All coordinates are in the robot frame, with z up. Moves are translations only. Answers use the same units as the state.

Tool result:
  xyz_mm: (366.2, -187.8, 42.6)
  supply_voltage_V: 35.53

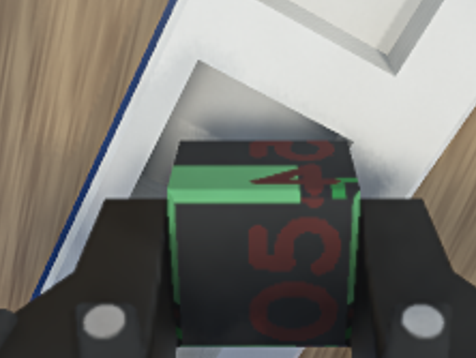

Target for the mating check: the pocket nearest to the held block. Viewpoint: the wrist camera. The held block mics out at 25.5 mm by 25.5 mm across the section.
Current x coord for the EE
366.2 mm
